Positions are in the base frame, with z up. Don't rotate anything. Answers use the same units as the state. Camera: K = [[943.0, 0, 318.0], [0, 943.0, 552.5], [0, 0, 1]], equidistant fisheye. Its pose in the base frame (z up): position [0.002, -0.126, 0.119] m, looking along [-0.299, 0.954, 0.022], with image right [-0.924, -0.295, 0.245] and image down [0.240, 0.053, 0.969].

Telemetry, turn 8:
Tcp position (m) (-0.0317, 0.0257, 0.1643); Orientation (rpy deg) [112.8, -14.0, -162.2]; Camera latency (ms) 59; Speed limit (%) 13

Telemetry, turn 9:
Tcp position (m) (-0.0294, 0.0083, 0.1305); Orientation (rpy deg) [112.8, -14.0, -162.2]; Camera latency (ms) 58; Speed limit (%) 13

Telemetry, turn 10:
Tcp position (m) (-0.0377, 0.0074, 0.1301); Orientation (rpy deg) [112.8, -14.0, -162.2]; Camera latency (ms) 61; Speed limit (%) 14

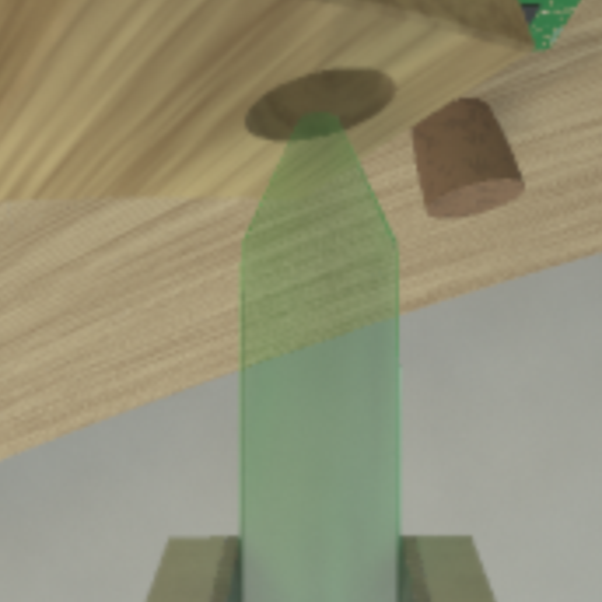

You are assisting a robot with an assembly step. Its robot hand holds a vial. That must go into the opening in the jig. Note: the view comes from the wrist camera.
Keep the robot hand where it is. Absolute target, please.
(-0.0377, 0.0074, 0.1301)

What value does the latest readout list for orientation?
[112.8, -14.0, -162.2]
